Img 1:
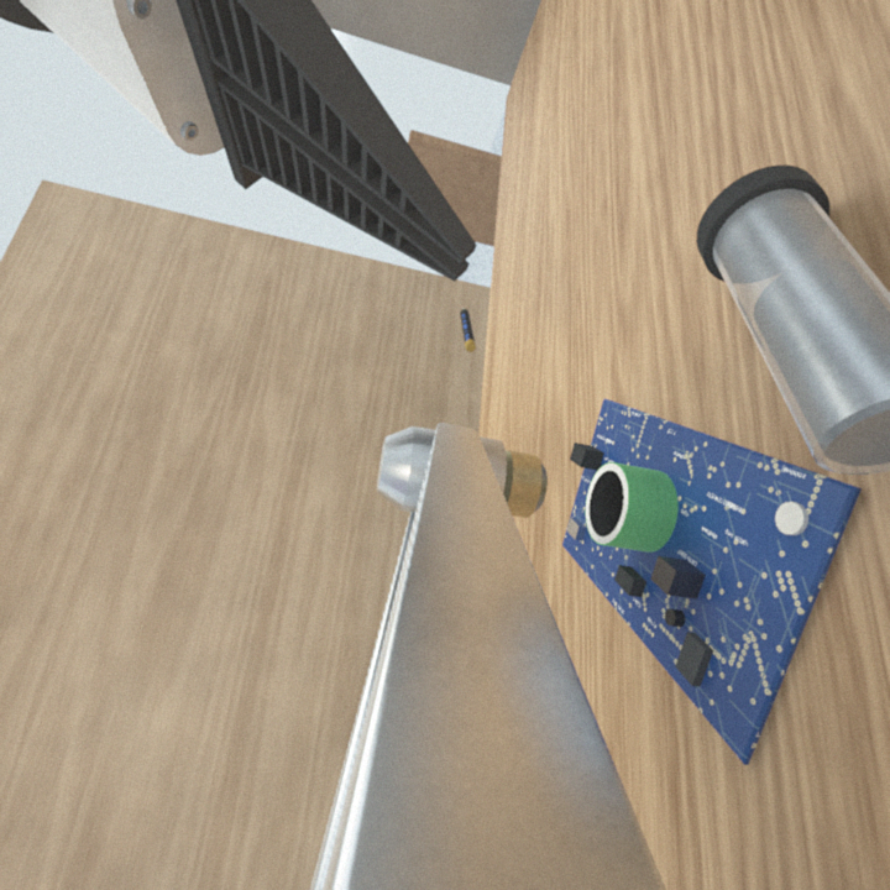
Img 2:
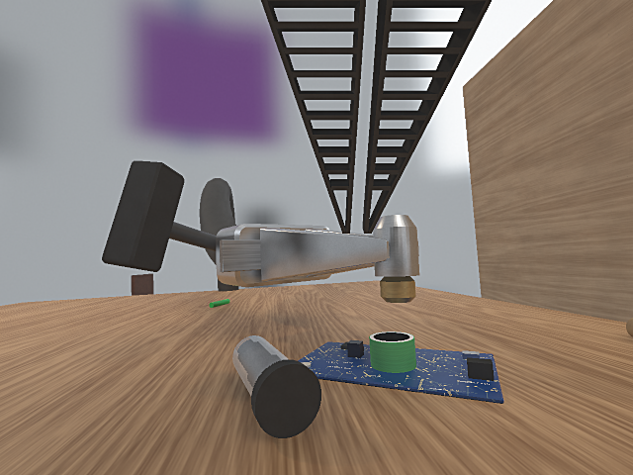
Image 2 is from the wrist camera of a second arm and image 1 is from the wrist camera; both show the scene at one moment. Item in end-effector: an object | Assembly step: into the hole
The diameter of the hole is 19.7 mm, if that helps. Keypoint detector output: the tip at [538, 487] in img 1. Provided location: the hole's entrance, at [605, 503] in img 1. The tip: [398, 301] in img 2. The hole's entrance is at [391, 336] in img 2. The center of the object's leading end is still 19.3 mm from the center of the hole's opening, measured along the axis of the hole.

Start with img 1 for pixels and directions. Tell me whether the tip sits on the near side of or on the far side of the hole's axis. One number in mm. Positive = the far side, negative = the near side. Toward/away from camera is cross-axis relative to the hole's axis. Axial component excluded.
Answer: +4.9
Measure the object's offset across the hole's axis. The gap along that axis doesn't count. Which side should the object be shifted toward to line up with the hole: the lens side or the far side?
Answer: the lens side
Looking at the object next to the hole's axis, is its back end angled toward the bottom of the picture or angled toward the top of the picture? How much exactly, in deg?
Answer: Down, 1°
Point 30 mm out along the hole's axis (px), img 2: [387, 281]
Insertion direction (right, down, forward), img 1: [0.97, 0.17, 0.18]
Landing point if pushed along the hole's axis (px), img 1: [598, 497]
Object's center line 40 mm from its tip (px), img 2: [394, 228]
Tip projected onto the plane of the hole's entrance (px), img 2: [400, 337]
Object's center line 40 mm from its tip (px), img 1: [405, 468]
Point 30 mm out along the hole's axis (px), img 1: [508, 487]
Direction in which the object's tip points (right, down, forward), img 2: [0.03, 1.00, -0.09]
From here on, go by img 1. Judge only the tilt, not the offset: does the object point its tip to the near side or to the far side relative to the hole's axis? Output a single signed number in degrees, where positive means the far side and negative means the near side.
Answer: -1
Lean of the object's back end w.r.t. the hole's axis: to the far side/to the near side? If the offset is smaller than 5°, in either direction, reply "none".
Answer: none
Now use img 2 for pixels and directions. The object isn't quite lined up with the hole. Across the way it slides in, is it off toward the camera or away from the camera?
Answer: toward
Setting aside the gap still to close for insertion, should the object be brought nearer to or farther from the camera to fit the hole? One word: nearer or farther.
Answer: farther
